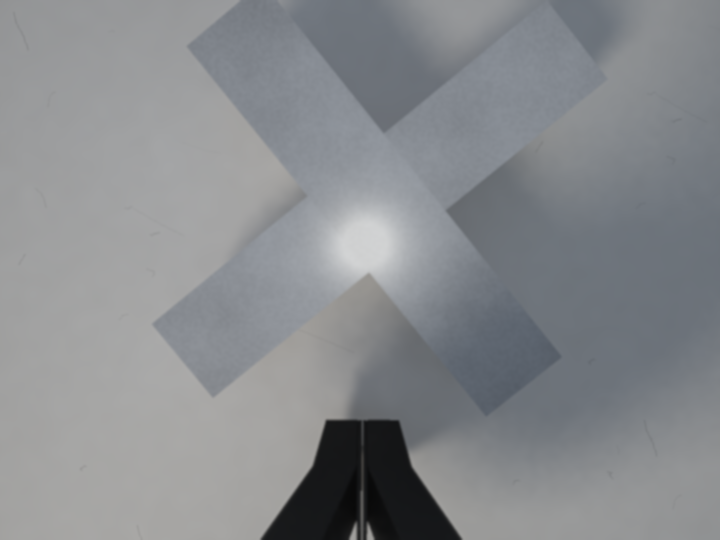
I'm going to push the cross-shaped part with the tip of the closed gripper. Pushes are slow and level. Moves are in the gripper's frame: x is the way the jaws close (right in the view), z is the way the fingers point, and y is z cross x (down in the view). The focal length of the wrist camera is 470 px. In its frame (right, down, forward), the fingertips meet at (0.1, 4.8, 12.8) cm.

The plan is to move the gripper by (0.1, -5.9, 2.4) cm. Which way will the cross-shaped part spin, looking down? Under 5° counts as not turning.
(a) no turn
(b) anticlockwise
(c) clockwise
a
